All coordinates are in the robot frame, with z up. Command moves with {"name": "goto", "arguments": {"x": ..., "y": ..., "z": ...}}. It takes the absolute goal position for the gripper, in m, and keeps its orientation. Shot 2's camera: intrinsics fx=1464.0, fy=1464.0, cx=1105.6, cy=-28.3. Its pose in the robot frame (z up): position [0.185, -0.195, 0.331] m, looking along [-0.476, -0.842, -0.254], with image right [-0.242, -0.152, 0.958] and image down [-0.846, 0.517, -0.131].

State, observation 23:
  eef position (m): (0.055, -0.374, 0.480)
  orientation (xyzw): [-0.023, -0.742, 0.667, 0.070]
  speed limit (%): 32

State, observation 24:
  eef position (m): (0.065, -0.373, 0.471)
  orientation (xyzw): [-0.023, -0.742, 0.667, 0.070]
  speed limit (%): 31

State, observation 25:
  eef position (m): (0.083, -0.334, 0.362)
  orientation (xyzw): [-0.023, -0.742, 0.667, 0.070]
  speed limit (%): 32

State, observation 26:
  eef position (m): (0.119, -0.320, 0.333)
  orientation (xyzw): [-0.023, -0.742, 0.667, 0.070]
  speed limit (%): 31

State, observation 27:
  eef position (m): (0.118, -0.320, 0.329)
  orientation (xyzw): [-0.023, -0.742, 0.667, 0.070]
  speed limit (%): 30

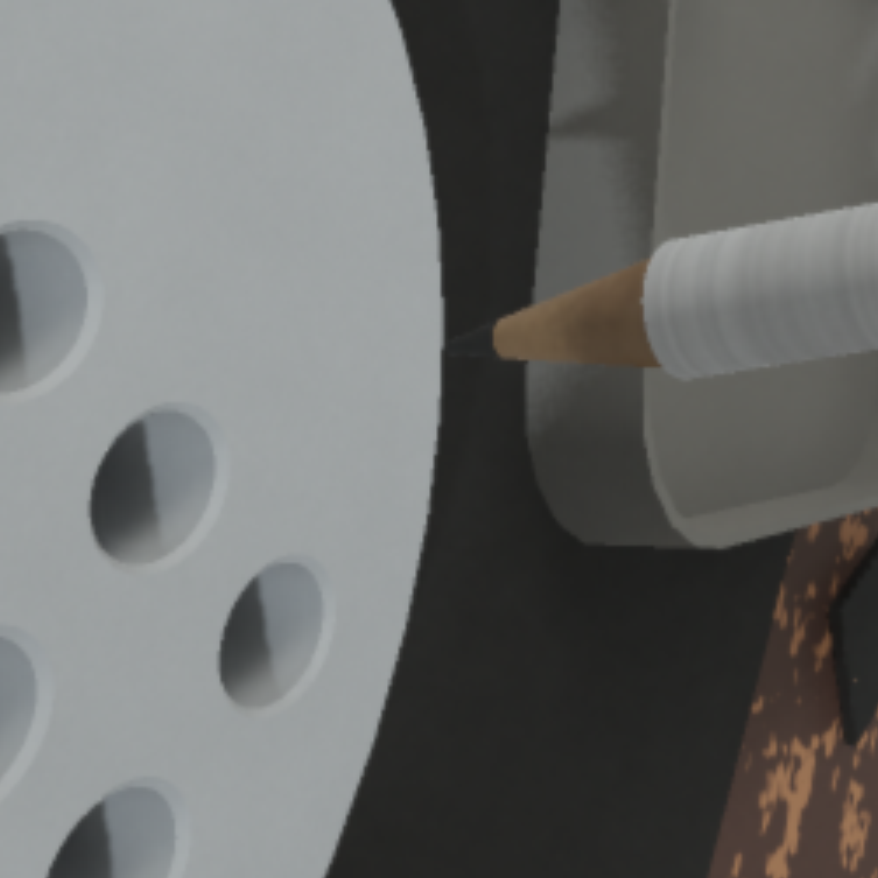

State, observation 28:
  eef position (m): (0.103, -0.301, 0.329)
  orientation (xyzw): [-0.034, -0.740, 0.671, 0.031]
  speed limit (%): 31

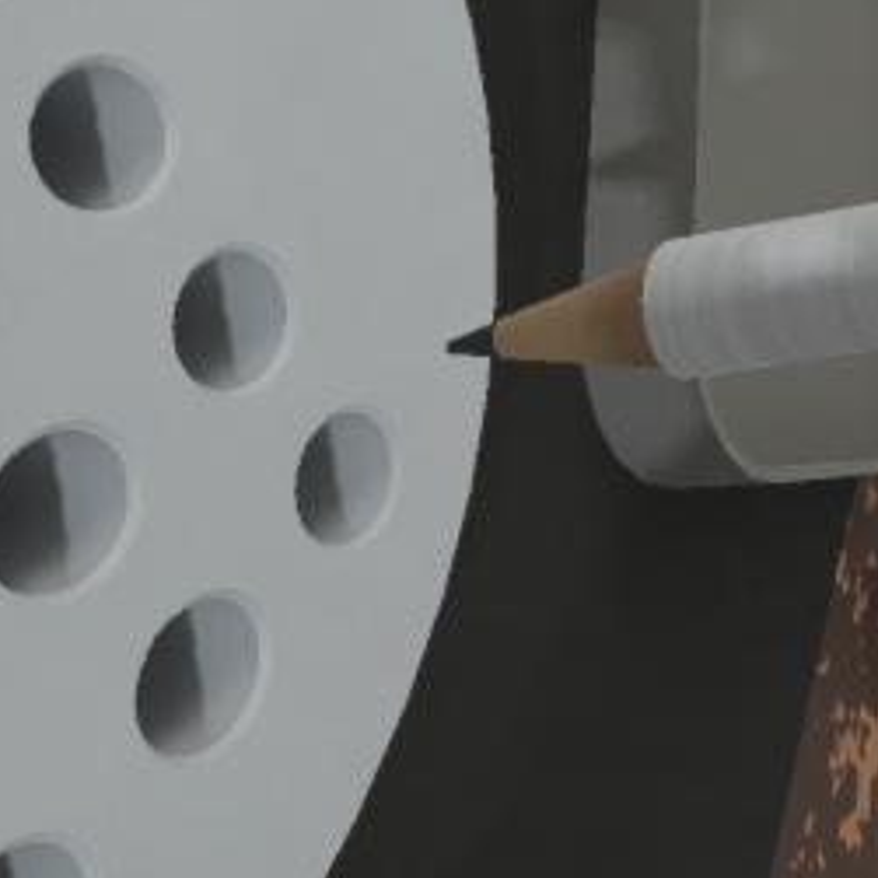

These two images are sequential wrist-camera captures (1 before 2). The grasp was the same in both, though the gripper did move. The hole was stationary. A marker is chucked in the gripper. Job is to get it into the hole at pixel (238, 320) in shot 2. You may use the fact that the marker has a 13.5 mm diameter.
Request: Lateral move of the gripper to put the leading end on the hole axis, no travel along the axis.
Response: {"name": "goto", "arguments": {"x": 0.104, "y": -0.306, "z": 0.329}}
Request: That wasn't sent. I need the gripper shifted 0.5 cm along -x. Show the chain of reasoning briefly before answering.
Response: Now at (0.103, -0.301, 0.329)
Move by (-0.005, 0.000, 0.000)
x: 0.103 - 0.005 = 0.098
y: -0.301 + 0.000 = -0.301
z: 0.329 + 0.000 = 0.329
Final answer: {"name": "goto", "arguments": {"x": 0.098, "y": -0.301, "z": 0.329}}
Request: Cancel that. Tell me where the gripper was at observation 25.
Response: (0.083, -0.334, 0.362)
